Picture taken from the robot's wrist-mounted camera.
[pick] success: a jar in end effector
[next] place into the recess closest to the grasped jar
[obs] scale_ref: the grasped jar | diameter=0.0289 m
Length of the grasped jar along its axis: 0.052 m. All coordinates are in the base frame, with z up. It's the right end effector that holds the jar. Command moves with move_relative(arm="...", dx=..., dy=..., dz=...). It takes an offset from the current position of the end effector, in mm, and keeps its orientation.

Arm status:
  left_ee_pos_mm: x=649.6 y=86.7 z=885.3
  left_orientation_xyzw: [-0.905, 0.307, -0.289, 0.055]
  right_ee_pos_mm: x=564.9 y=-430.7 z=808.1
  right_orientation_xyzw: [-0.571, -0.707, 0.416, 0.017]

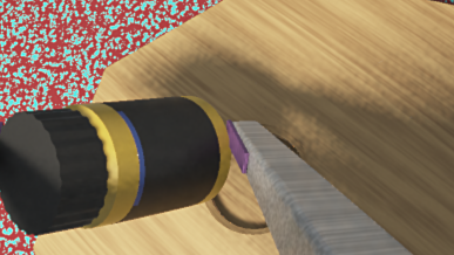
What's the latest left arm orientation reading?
[-0.905, 0.307, -0.289, 0.055]
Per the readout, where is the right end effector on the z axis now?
808.1
